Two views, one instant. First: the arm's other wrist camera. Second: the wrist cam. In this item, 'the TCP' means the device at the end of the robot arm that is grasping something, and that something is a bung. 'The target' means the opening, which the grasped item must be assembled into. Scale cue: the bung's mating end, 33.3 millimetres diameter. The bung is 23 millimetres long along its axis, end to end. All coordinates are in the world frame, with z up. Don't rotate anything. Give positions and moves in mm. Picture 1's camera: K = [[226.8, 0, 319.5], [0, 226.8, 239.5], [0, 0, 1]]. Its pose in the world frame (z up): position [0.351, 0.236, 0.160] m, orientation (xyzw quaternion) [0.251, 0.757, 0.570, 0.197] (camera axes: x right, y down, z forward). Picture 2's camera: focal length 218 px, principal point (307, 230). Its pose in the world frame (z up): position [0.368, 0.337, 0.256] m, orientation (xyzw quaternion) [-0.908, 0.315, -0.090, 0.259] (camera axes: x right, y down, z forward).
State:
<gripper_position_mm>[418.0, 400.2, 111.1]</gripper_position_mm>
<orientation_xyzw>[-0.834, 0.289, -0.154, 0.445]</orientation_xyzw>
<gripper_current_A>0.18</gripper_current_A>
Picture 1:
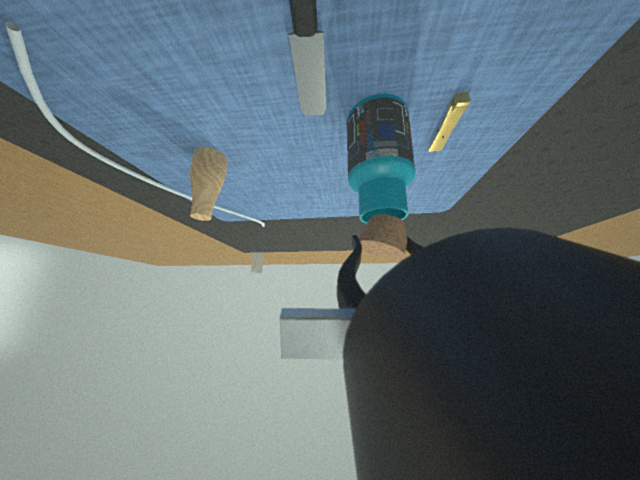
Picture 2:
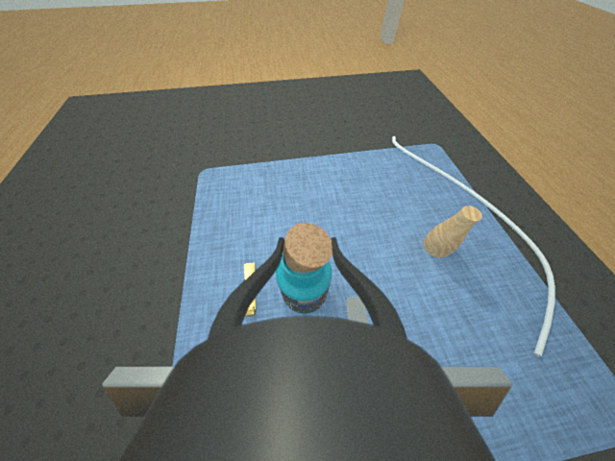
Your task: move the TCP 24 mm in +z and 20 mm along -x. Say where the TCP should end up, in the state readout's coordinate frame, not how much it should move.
[398.0, 400.2, 135.1]
